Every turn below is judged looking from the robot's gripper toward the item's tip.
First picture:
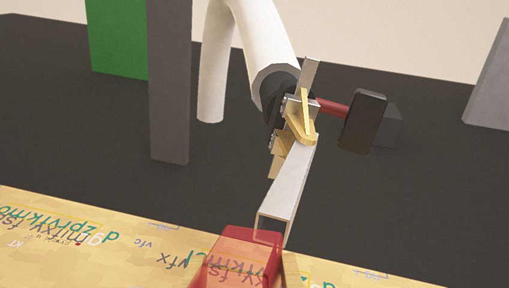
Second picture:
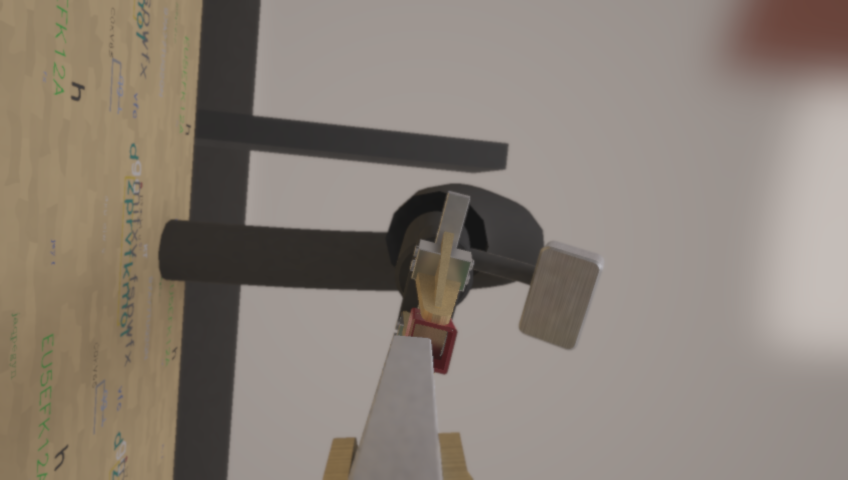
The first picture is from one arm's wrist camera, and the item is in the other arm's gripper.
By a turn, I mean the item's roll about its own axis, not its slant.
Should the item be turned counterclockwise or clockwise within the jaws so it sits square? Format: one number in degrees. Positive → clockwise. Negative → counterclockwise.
-7
